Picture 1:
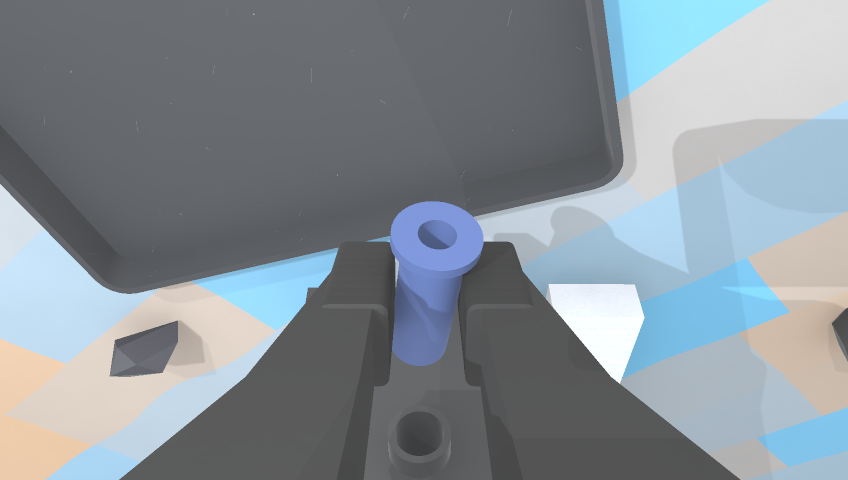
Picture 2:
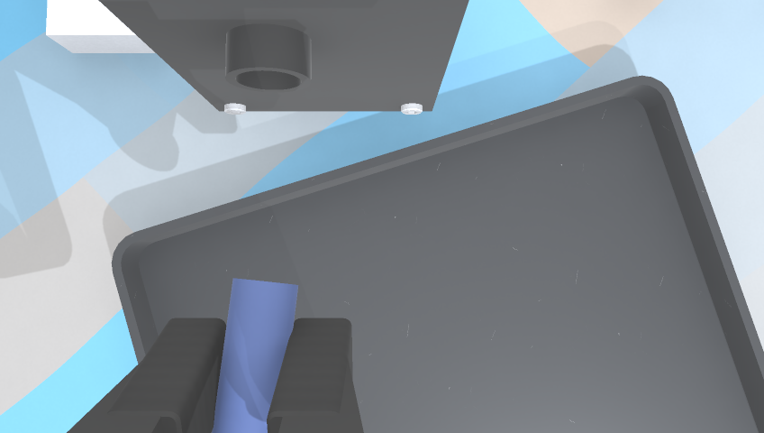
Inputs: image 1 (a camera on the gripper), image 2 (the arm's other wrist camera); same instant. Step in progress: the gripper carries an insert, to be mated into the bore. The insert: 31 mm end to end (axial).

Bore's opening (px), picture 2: (268, 80)
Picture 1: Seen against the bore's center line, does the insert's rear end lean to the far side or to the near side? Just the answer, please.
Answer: Near side
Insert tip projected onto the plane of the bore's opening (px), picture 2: (268, 80)
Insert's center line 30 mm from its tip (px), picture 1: (436, 238)
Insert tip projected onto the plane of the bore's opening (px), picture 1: (419, 432)
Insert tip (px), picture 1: (418, 341)
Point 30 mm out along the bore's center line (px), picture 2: (266, 253)
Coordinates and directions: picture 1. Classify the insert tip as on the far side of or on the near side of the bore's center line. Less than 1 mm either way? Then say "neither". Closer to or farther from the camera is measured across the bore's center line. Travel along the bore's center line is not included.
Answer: neither
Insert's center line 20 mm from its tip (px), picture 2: (250, 402)
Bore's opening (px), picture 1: (419, 433)
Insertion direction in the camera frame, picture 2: [0.00, -1.00, 0.07]
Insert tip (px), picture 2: (266, 281)
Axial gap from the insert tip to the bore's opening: 3.5 cm
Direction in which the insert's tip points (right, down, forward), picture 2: [0.10, -0.99, 0.13]
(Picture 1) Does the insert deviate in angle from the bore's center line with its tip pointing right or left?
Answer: Left
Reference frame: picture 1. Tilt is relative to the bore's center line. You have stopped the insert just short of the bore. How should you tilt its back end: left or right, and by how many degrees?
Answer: Left, 6°
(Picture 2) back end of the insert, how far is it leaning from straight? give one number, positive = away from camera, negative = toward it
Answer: -2°
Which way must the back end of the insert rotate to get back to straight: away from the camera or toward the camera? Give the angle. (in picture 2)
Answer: Away from the camera, 2°
